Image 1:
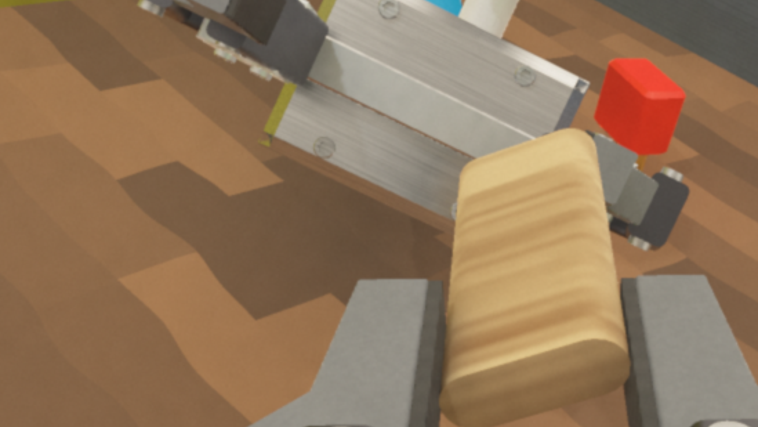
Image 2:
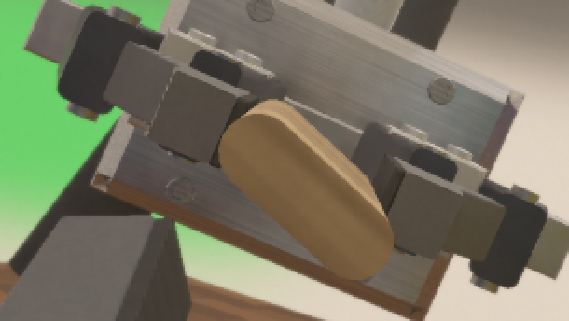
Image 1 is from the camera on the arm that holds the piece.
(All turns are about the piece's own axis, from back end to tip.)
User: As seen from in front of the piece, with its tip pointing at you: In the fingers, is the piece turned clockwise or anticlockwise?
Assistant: clockwise
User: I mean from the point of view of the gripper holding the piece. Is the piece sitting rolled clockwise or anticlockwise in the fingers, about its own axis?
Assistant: anticlockwise
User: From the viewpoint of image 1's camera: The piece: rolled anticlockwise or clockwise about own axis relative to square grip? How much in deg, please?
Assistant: anticlockwise, 19.5 deg
